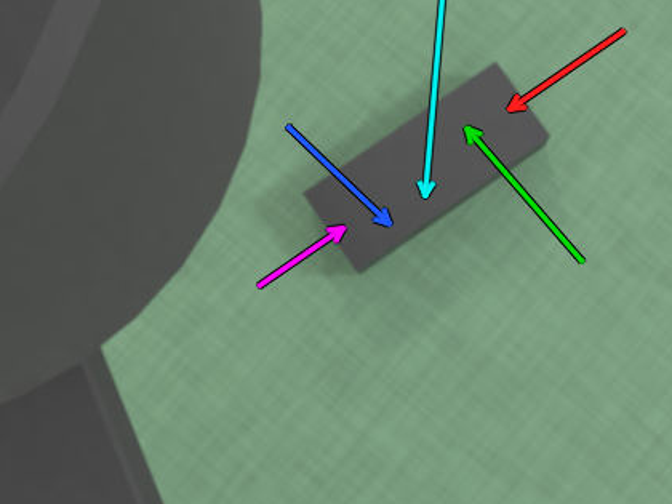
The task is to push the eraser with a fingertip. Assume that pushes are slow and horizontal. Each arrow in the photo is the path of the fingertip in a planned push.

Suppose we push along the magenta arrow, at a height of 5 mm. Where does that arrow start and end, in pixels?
From (259, 285) to (343, 228)

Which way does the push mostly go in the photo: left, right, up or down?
right

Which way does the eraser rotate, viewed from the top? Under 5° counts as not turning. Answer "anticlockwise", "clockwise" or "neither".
neither
